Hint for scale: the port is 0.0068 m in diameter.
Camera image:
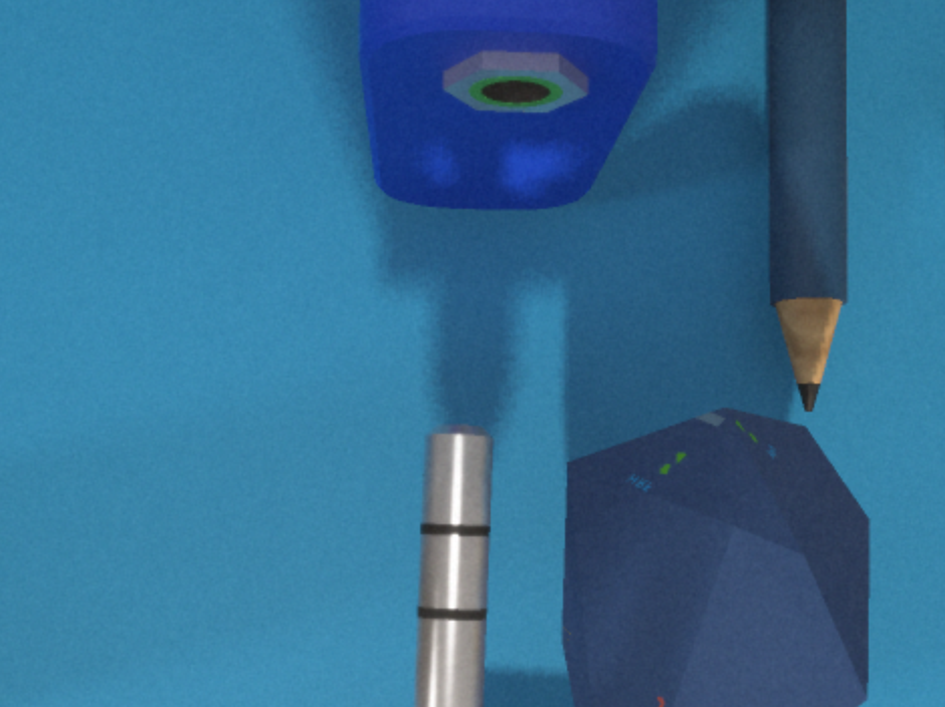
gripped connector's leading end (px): (459, 426)
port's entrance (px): (515, 91)
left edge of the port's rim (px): (480, 91)
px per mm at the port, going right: 10.2
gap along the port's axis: 33.4 mm
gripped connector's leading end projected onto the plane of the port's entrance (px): (465, 68)
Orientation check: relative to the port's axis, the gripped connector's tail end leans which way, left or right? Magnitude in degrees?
left, 1°
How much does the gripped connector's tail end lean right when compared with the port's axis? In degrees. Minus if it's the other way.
-1
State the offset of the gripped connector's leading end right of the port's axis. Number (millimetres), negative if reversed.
-4.8
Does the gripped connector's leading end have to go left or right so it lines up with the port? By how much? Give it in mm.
right, 4.8 mm
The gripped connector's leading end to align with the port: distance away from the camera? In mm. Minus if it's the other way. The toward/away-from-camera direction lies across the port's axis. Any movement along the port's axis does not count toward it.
+6.2
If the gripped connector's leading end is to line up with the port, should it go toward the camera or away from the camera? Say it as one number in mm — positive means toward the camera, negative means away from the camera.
-6.2
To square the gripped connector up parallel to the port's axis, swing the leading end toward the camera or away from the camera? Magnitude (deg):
toward, 1°
